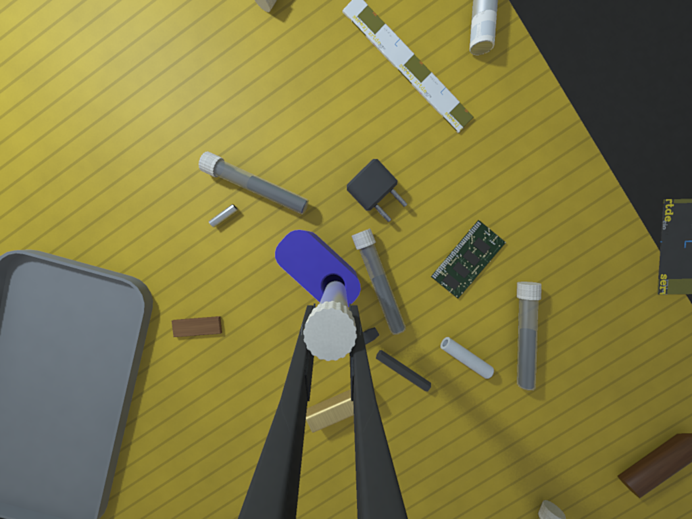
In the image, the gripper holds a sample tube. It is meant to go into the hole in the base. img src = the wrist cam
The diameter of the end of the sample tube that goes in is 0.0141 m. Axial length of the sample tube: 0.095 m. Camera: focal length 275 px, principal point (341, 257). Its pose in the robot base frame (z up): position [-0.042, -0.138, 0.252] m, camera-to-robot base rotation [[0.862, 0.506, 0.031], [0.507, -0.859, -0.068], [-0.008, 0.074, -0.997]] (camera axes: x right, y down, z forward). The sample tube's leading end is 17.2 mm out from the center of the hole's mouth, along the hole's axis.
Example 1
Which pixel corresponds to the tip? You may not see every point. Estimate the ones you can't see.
(335, 291)

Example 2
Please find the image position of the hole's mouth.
(333, 285)

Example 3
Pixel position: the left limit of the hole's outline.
(321, 285)

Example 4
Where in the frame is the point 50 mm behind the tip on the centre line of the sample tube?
(333, 306)

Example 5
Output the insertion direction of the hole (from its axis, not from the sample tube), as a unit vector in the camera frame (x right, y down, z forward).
[0.01, -0.07, 1.00]

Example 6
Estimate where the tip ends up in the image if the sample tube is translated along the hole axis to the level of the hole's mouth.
(336, 287)

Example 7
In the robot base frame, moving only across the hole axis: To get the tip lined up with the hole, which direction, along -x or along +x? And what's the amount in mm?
-x, 2.2 mm

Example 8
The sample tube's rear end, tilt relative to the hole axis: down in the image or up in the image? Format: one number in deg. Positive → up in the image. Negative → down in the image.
2.9

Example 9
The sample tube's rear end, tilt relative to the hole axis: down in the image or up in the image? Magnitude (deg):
Up, 2.9°

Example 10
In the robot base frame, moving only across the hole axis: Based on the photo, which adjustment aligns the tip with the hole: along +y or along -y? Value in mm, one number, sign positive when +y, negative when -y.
-0.3

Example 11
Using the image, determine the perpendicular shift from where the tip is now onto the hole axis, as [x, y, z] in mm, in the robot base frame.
[-2.2, -0.3, 0.0]

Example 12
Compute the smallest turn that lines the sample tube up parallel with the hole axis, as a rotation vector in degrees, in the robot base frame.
[3, 1, 0]

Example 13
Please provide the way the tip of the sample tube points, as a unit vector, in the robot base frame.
[0.02, -0.05, -1.00]
